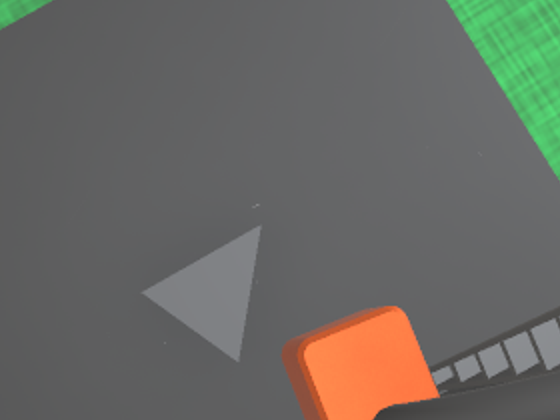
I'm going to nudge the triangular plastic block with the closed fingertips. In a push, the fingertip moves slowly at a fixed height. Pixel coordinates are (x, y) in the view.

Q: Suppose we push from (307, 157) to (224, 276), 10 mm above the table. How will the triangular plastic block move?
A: It slides along with almost no turn.
